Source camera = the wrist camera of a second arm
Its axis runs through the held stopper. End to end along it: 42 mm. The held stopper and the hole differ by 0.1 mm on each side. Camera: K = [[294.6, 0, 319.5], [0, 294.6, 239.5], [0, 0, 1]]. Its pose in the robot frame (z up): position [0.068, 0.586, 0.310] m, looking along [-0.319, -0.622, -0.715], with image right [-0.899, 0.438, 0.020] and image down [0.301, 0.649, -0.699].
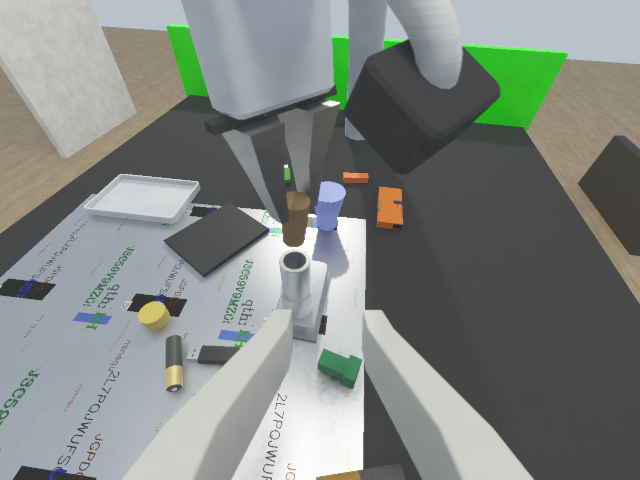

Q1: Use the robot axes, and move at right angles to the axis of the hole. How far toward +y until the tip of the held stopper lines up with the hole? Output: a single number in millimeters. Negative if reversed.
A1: 3
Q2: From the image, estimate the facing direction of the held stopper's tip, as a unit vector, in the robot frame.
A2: [0.06, -0.07, -1.00]
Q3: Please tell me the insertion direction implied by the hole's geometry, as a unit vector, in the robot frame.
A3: [0.00, 0.00, -1.00]
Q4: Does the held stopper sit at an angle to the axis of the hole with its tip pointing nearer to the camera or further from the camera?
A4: further
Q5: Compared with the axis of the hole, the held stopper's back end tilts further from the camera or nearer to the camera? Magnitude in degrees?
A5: nearer, 3°
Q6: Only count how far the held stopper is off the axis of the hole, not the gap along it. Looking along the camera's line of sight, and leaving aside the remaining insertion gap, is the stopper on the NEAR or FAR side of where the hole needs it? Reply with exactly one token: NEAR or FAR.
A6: FAR
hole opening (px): (294, 260)
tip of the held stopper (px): (293, 239)
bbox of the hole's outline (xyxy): [283, 251, 306, 269]
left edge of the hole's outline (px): (283, 260)
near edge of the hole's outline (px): (295, 269)
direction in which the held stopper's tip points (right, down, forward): [-0.10, 0.67, 0.74]
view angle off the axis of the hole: 41°
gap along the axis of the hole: 22 mm
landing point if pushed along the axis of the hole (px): (294, 256)
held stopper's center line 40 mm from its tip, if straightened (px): (291, 201)
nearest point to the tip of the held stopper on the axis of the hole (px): (293, 242)
